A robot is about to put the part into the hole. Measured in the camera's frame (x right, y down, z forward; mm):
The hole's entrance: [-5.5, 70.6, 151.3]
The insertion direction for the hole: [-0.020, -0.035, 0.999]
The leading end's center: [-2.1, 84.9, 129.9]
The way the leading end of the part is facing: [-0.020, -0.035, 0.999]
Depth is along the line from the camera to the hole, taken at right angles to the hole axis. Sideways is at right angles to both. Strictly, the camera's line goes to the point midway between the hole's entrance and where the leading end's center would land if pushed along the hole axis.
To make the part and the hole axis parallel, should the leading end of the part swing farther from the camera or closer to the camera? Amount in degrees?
0 deg

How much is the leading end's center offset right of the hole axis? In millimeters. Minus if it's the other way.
3.1

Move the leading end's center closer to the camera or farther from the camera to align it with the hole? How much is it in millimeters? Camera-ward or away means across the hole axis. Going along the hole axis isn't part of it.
closer, 13.6 mm
